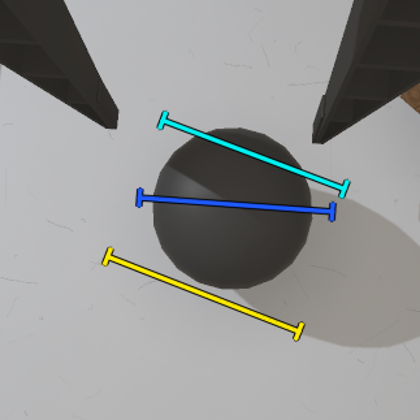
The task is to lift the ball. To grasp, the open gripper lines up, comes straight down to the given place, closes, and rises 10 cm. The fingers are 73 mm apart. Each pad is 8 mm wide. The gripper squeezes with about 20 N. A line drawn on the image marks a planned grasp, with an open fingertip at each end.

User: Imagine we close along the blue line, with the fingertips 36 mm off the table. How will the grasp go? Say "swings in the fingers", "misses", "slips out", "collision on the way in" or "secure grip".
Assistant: secure grip
